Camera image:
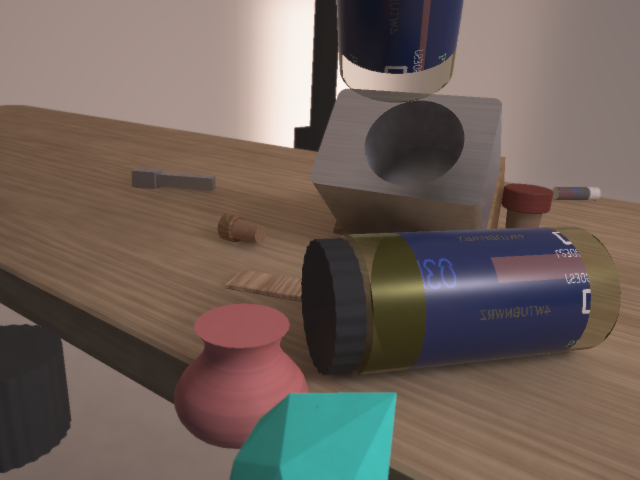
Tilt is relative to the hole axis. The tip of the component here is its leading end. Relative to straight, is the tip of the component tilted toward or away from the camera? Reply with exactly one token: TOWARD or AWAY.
TOWARD

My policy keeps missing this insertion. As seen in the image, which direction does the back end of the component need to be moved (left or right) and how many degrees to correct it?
Left, 14 degrees

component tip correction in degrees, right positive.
14

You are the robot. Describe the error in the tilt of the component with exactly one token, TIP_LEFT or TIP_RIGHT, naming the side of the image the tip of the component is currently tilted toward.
TIP_LEFT
